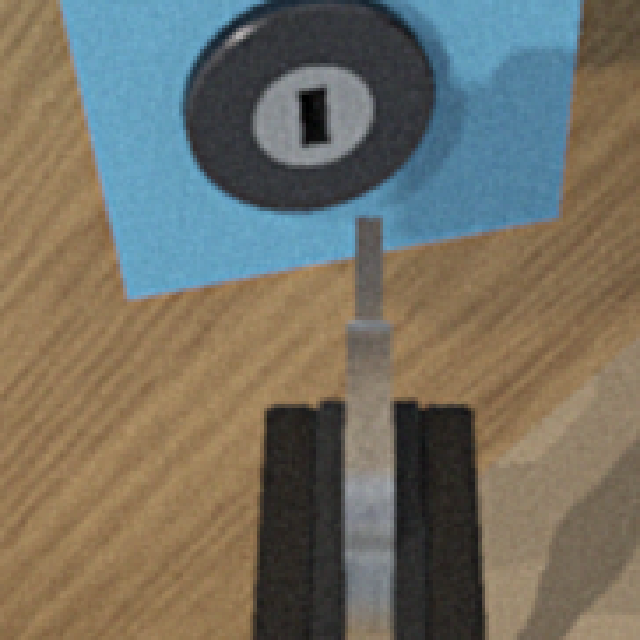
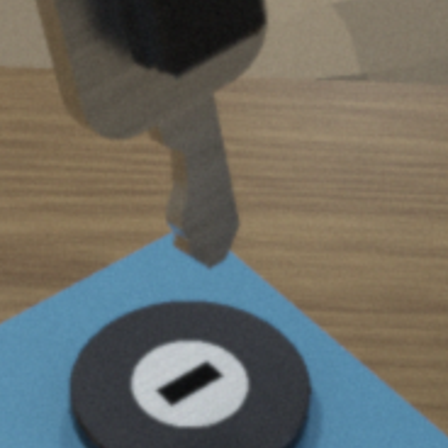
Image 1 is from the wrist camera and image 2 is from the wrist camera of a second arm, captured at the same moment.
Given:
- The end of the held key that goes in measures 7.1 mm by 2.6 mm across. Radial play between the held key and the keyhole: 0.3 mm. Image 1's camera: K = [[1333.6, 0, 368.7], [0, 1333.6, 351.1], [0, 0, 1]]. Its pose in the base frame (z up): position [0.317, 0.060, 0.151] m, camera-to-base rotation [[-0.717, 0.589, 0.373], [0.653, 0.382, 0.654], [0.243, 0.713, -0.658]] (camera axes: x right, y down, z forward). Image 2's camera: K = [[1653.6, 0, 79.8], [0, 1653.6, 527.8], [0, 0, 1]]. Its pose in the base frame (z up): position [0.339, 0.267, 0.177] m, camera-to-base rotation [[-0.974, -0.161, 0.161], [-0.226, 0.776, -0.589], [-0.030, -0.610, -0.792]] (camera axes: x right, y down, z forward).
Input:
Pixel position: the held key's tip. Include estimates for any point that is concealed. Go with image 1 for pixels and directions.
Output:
[369, 223]
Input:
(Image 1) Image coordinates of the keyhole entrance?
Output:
[313, 117]
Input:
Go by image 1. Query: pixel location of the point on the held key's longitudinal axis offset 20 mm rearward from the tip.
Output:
[369, 387]
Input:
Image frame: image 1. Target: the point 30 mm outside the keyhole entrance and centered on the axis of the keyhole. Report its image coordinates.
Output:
[383, 309]
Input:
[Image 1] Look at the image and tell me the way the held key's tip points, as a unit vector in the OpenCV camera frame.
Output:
[0.00, -0.78, 0.62]
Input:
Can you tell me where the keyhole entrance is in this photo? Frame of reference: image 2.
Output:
[189, 383]
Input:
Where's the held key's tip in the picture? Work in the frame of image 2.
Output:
[210, 259]
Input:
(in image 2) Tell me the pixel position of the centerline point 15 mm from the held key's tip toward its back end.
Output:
[183, 135]
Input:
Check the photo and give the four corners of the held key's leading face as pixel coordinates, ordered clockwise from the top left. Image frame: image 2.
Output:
[194, 260], [210, 250], [226, 259], [209, 269]
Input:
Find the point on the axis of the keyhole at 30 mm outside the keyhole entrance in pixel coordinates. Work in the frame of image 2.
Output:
[196, 179]
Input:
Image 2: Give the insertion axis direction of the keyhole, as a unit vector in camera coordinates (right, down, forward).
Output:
[0.03, 0.61, 0.79]
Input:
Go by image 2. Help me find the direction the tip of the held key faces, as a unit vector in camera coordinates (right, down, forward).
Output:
[0.23, 0.71, 0.67]
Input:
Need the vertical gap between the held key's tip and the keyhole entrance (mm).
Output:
19.4
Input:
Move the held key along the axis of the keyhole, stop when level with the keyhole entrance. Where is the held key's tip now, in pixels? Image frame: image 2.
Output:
[204, 385]
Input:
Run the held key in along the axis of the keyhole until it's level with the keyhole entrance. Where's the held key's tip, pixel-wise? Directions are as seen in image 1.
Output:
[325, 106]
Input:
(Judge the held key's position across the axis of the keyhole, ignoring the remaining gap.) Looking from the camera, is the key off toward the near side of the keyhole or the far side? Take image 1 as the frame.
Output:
Near side
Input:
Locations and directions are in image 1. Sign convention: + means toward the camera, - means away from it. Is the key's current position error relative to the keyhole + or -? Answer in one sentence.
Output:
The error is +.
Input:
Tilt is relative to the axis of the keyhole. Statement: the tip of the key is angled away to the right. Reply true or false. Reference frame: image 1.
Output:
true
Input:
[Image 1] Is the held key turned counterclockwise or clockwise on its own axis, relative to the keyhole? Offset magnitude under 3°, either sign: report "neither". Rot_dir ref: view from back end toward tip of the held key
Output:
neither
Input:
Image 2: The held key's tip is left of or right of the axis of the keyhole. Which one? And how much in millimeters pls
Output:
1.7 mm right
